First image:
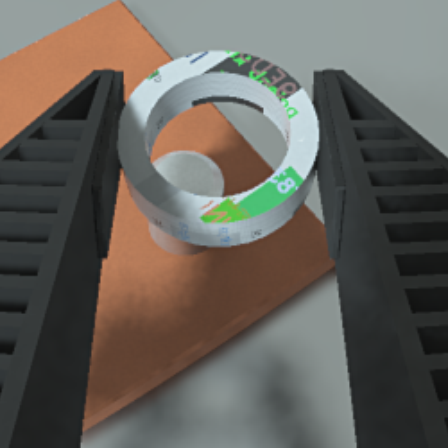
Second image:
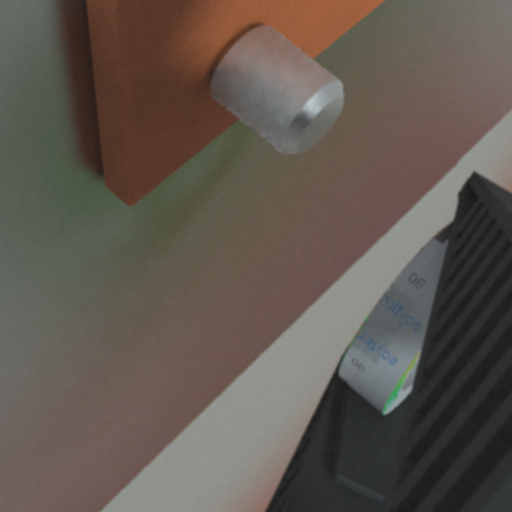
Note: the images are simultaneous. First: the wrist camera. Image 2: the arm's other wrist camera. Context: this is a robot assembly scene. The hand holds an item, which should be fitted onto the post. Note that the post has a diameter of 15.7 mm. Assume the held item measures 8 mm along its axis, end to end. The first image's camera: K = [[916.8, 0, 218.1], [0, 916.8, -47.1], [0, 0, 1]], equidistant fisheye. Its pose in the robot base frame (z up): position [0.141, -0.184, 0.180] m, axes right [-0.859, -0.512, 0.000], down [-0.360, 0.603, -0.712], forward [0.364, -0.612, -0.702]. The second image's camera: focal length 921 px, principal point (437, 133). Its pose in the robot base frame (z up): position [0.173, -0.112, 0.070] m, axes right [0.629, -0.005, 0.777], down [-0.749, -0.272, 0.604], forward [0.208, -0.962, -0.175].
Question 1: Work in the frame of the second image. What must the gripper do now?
Swing the item's back end 4° away from the camera, pivoting on its leading end. Shift the item 12.6 mm up in the image and 10.3 mm away from the camera. Then slide it straight on.
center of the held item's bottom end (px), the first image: (219, 159)
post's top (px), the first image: (183, 178)
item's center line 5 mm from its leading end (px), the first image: (218, 143)
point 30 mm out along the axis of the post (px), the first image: (177, 85)
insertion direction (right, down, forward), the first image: [0.00, 0.71, 0.70]
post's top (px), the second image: (321, 124)
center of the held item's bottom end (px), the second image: (404, 295)
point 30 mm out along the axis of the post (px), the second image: (460, 236)
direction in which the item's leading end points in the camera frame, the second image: [-0.78, -0.58, 0.24]
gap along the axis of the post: 29.9 mm
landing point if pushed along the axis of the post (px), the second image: (256, 173)
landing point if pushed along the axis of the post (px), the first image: (219, 245)

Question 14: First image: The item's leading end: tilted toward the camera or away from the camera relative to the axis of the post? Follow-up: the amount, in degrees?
away, 3°

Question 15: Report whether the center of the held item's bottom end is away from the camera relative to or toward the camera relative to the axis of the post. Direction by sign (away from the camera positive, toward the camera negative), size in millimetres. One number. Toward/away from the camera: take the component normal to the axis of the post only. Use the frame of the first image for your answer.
-14.9
